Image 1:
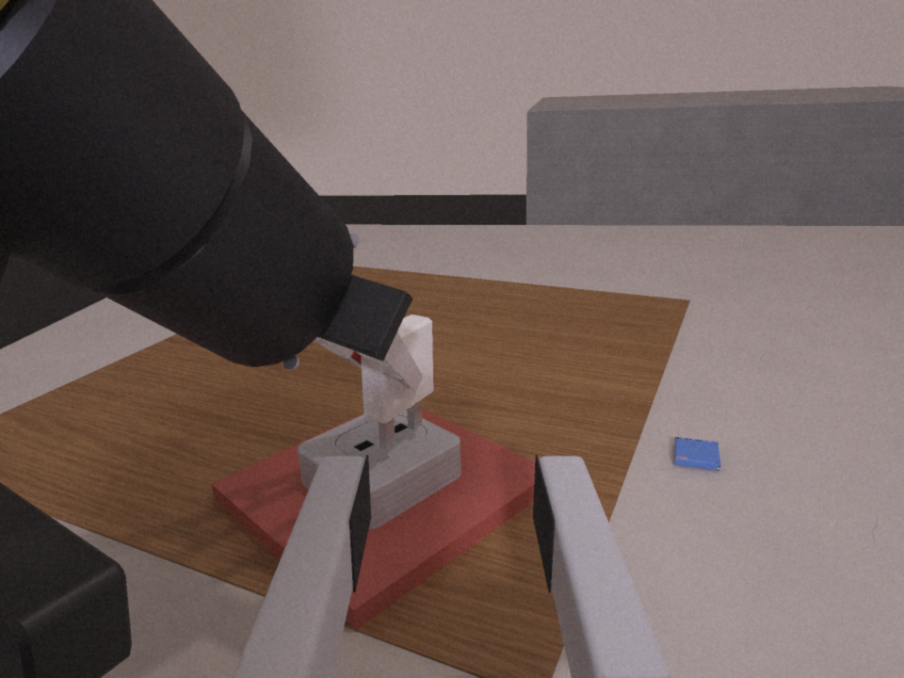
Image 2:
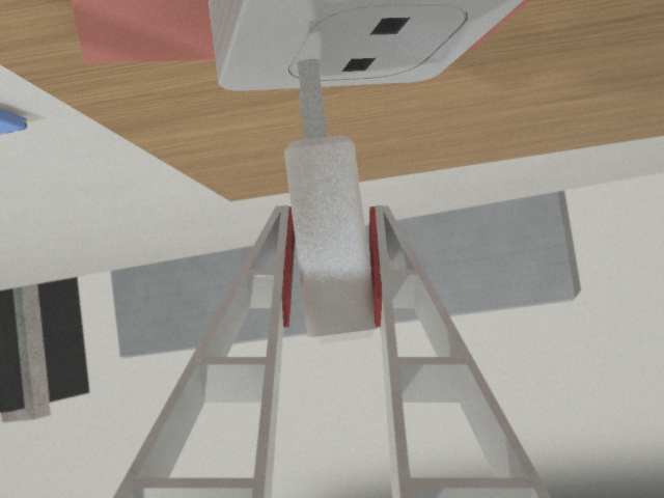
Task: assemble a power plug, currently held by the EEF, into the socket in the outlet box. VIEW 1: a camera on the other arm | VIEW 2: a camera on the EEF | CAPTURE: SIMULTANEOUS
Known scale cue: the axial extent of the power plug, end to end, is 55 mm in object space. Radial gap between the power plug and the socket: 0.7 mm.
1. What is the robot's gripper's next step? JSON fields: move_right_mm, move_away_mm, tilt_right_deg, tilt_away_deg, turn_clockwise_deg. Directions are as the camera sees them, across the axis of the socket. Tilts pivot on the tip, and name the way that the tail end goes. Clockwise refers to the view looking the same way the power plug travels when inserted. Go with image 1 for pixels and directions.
{"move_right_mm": -9.6, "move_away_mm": 12.7, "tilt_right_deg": -2, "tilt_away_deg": -2, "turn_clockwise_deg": 14}
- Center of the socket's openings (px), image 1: (381, 436)
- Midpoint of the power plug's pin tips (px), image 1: (401, 436)
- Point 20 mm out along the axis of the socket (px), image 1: (378, 400)
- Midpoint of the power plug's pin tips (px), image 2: (307, 79)
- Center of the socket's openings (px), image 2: (373, 46)
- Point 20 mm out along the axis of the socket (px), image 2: (386, 135)
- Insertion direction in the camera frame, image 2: [-0.14, -0.99, 0.08]
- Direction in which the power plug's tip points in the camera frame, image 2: [-0.13, -0.99, 0.04]
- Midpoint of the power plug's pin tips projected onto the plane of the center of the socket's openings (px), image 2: (303, 49)
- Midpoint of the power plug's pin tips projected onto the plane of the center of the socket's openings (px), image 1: (402, 448)
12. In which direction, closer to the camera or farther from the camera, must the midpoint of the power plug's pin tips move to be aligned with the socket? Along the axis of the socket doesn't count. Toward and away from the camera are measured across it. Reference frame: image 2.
Farther
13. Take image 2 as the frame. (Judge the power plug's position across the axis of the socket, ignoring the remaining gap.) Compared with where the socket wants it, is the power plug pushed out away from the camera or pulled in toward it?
Pulled in
